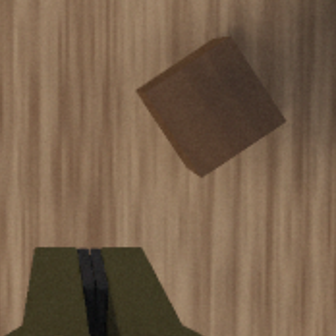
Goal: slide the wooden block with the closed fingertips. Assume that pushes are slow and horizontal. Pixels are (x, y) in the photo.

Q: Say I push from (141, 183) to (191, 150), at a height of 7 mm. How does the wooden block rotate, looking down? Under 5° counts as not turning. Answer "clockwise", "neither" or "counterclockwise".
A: counterclockwise
